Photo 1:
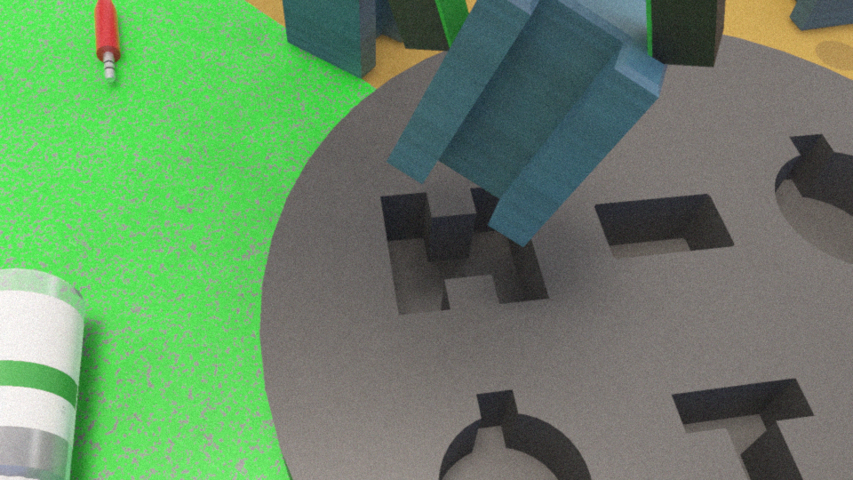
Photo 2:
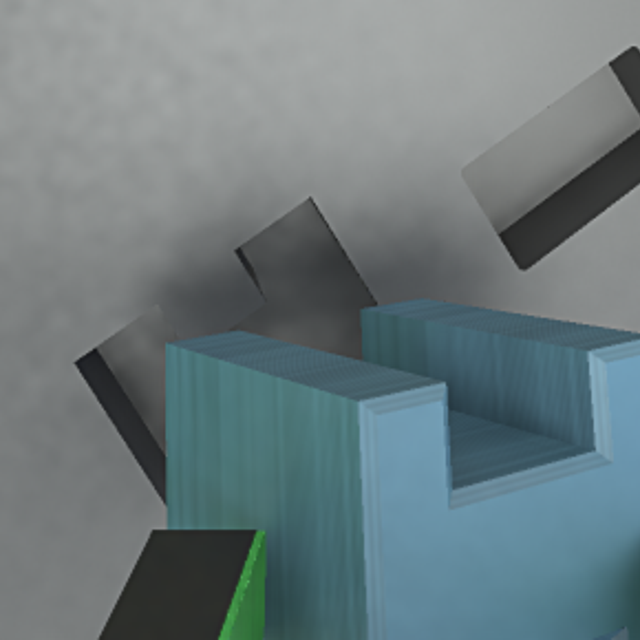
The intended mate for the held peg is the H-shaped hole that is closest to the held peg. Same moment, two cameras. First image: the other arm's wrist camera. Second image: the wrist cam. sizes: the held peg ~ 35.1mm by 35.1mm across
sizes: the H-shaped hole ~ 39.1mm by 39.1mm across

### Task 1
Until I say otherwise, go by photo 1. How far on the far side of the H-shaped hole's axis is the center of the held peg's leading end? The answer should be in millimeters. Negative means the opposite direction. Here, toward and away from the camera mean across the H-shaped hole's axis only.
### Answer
0.3

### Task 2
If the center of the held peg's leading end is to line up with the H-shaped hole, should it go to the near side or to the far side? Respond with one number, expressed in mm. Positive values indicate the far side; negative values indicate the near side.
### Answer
-0.3

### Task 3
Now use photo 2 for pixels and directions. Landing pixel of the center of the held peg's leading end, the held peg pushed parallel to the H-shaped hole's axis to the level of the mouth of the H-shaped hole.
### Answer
x=273, y=383

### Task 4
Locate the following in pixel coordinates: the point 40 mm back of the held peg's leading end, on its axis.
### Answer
x=482, y=545

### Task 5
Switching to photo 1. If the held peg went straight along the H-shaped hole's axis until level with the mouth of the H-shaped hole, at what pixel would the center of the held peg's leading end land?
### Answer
x=464, y=244

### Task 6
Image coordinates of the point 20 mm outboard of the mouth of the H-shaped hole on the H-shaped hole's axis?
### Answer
x=467, y=197

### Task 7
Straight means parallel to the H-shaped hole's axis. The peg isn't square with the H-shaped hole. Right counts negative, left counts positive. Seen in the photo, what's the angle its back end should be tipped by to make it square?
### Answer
20°

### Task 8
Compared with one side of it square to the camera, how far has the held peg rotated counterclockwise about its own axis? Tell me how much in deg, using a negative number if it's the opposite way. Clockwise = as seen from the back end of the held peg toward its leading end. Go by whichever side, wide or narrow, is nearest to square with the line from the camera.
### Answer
5

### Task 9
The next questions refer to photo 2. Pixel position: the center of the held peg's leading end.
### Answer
x=301, y=470

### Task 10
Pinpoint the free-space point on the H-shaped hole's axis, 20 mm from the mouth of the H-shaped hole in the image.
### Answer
x=281, y=437

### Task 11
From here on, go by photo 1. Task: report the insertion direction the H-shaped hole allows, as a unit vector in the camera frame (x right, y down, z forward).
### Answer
[-0.05, 0.60, 0.80]

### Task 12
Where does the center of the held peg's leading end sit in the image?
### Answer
x=477, y=160

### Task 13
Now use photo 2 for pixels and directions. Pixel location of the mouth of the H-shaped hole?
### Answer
x=266, y=388

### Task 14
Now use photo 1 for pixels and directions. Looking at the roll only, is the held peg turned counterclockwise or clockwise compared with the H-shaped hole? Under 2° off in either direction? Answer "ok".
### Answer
Clockwise

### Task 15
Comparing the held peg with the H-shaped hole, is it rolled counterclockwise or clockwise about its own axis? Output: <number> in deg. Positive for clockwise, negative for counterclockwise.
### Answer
32

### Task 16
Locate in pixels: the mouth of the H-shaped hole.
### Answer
x=460, y=245

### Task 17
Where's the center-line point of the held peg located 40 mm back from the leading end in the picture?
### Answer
x=568, y=32

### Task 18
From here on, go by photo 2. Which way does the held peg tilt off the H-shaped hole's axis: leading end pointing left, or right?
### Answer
Left

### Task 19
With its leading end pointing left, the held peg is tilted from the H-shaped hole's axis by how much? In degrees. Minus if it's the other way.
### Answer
20
